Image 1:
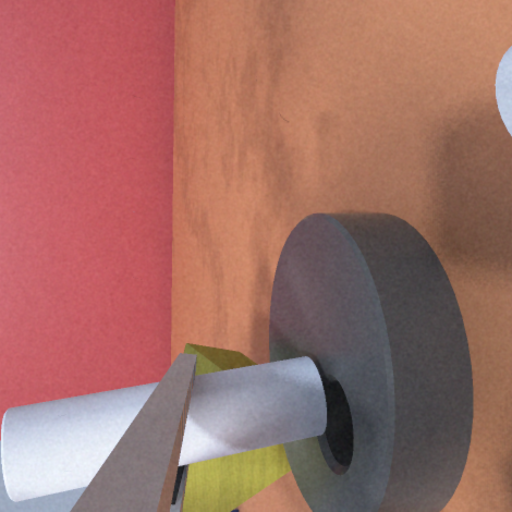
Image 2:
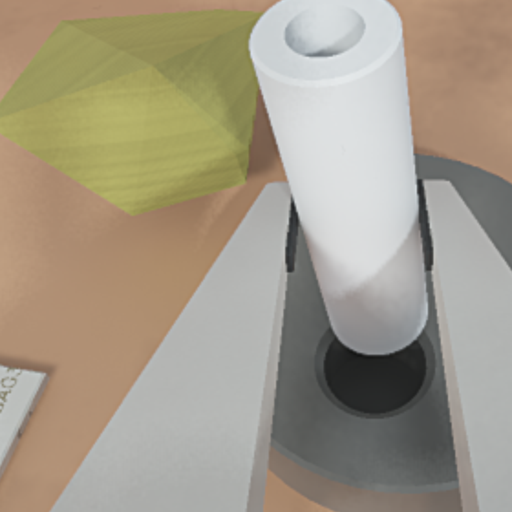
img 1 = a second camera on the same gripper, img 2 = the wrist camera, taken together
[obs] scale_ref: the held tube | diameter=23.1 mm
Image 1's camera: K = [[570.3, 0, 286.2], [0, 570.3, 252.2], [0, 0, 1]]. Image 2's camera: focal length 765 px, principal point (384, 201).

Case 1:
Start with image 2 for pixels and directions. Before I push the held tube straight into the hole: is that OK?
Not yet. Swing the held tube's tail end 5.5 deg to the right, pivoting on its tip. Move the held tube 0.9 mm to the left and 12.2 mm toward the viewer. Then push it straight in.
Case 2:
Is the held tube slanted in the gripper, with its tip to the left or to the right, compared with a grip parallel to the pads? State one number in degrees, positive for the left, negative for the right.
-6.2
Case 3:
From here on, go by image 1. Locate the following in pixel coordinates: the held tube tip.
(312, 395)
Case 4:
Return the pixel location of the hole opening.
(332, 423)
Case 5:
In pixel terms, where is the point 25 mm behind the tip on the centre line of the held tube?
(230, 411)
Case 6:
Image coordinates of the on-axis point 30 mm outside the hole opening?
(228, 436)
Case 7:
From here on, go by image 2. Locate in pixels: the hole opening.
(375, 360)
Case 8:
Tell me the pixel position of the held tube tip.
(378, 310)
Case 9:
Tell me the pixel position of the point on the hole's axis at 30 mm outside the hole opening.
(374, 289)
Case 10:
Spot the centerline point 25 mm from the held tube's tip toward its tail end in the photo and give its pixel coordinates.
(366, 249)
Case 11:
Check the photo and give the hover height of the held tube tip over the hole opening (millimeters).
1.7
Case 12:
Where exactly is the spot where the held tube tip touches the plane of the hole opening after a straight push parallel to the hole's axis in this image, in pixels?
(378, 313)
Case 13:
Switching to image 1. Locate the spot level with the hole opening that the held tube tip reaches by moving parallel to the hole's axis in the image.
(317, 394)
